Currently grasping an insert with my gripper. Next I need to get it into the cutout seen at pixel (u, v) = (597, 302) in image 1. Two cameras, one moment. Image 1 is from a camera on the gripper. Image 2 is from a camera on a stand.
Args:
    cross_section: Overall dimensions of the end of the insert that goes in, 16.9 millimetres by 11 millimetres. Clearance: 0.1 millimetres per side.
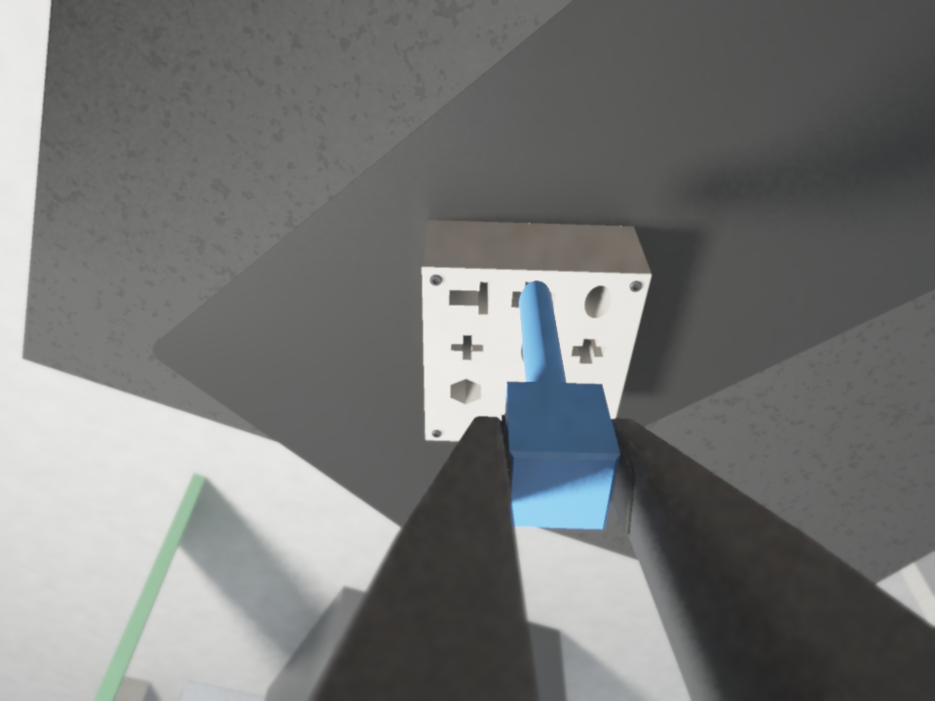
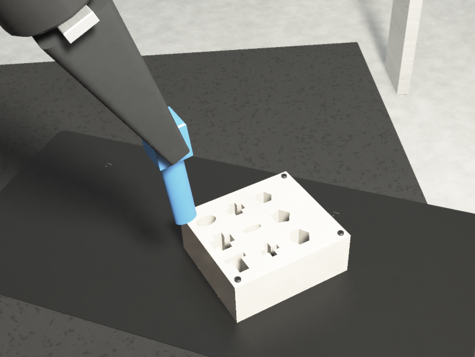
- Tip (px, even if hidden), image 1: (535, 301)
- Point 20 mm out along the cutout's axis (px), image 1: (604, 331)
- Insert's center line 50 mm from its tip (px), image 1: (546, 390)
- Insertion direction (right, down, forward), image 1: [0.02, -0.64, 0.77]
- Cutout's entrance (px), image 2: (206, 220)
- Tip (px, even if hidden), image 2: (186, 218)
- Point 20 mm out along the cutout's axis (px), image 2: (204, 202)
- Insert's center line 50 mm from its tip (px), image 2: (172, 167)
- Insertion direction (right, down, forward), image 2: [0.03, 0.77, 0.64]
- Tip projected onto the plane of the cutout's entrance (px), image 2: (190, 259)
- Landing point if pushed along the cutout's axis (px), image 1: (528, 238)

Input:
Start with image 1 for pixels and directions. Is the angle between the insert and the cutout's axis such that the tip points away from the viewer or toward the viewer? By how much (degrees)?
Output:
Away, 6°

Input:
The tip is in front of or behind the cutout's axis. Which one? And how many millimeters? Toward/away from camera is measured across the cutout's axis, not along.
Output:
In front, 36.7 mm

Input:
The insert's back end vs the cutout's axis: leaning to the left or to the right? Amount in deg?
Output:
Right, 1°

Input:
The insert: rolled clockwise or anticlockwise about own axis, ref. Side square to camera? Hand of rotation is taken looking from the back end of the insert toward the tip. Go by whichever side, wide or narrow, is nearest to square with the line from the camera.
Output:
Clockwise

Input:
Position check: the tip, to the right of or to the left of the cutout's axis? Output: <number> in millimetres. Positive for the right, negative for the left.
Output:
-22.6

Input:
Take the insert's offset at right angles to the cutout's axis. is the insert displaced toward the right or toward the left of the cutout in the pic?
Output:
toward the left

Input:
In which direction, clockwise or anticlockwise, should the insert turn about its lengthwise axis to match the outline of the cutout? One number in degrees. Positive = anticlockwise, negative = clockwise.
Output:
-1

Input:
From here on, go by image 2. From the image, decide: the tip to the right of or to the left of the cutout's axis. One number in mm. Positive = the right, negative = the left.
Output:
-14.9

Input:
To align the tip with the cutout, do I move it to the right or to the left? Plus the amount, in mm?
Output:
Right, 14.9 mm

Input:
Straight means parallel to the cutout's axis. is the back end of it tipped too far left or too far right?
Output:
left
